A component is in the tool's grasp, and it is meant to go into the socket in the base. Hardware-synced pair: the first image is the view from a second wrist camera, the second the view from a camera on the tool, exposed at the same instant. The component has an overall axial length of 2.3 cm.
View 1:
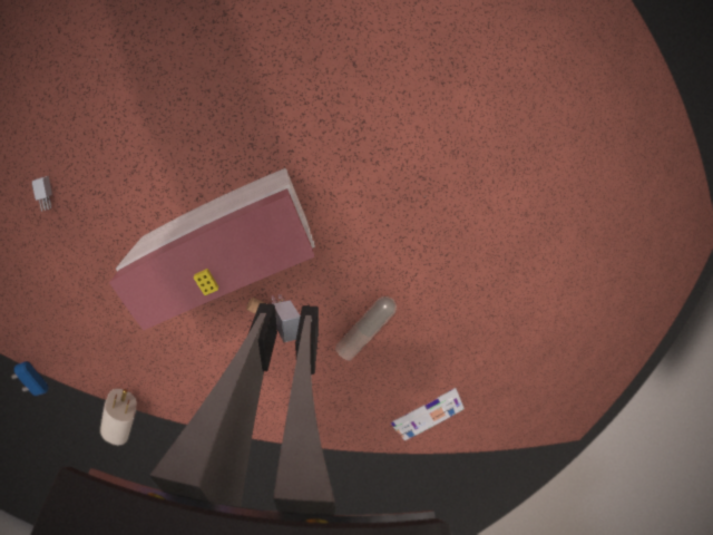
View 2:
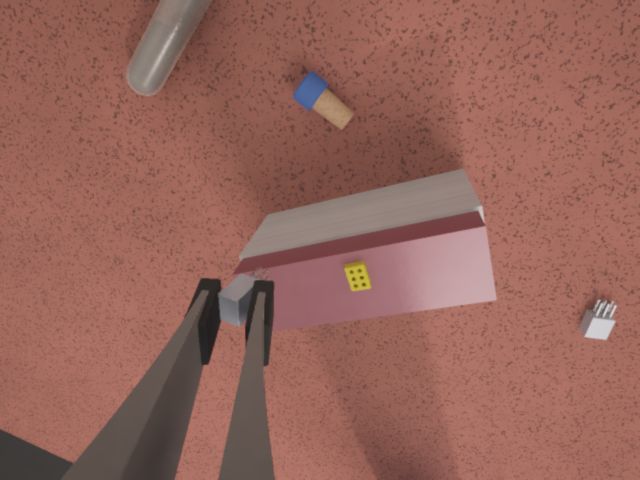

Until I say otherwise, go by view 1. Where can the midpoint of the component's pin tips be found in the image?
[276, 302]

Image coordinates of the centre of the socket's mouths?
[205, 284]

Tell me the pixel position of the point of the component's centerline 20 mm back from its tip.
[289, 325]

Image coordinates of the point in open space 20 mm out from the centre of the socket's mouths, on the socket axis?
[199, 305]

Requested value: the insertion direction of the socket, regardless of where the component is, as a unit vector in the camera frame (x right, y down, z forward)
[-0.24, -0.46, 0.86]

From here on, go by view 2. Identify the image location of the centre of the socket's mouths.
[357, 278]

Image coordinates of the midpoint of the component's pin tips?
[264, 276]

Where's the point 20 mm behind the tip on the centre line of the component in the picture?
[234, 305]

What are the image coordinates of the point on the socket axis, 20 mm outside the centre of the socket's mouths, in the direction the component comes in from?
[353, 308]

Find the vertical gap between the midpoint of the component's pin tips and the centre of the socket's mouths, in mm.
14 mm

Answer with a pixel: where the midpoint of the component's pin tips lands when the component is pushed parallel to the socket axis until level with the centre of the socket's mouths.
[274, 257]

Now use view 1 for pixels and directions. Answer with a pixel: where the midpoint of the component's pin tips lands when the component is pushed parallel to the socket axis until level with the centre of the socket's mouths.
[275, 287]

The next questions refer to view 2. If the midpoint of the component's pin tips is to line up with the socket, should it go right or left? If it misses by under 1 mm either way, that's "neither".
right

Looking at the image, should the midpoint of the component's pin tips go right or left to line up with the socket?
right

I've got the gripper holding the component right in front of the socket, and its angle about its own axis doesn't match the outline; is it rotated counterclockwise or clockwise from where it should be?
It's rotated 22° clockwise from where it should be.

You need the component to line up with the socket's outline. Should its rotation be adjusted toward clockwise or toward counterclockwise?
It should be adjusted toward counterclockwise.

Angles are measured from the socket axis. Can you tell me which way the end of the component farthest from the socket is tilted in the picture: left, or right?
Left

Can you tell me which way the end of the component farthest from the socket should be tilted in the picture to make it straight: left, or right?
Right
